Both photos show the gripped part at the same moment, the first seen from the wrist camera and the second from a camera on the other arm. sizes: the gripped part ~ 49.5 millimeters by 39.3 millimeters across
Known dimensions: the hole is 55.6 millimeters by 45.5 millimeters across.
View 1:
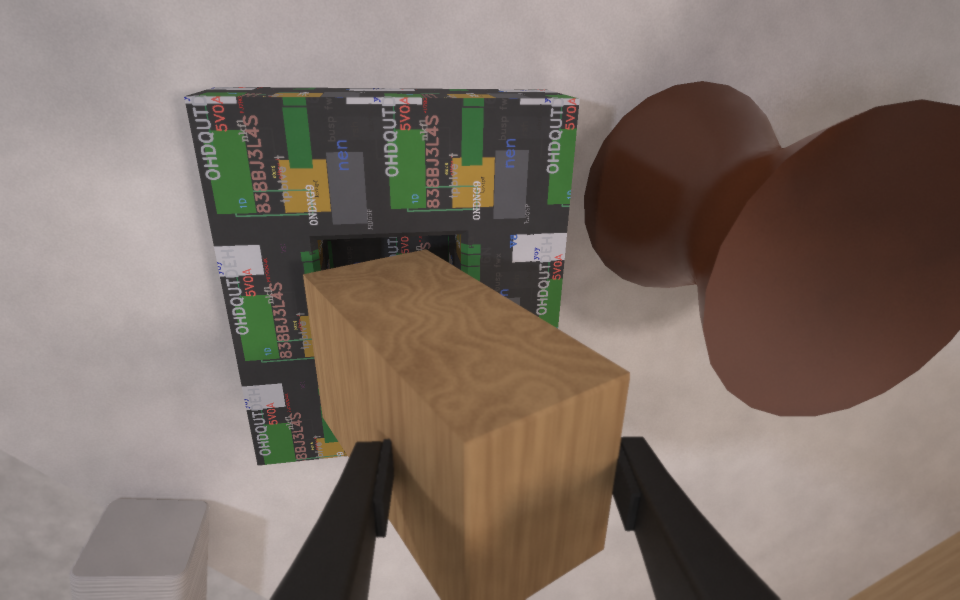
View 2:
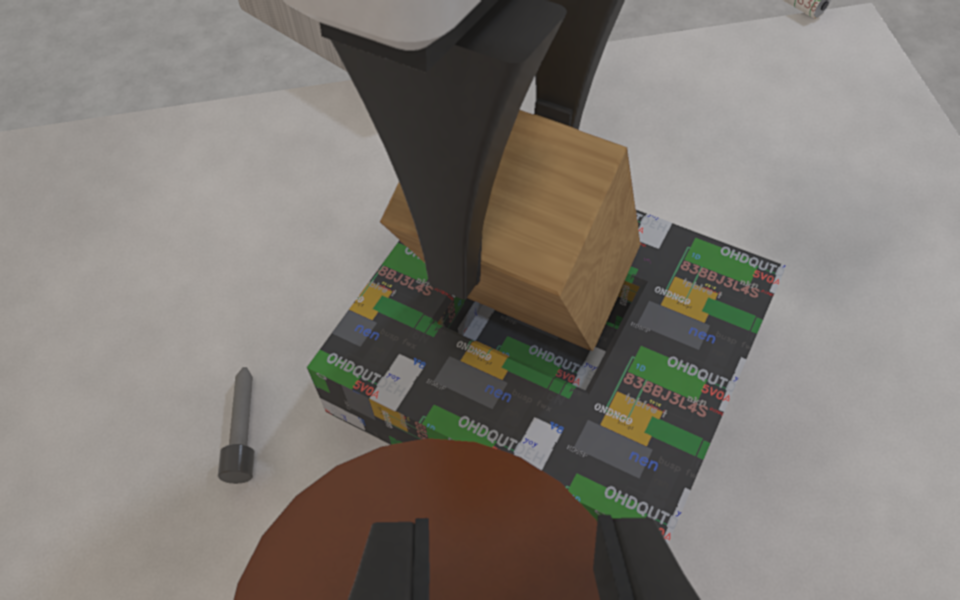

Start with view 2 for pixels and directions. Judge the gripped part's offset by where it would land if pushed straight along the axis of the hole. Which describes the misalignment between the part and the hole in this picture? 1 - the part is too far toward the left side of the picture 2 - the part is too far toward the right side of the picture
2
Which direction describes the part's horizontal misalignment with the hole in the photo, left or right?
Right
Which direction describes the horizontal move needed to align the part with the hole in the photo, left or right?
Left
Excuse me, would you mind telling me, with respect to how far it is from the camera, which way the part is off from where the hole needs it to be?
Too far from the camera
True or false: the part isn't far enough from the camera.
False
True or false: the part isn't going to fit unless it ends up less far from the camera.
True
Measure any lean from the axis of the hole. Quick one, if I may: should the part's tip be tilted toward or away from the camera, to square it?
Toward
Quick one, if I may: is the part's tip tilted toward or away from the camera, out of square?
Away
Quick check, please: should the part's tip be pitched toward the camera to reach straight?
Yes
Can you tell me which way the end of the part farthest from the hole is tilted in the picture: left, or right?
Left
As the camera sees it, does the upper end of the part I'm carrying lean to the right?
No
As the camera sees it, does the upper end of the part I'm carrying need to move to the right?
Yes
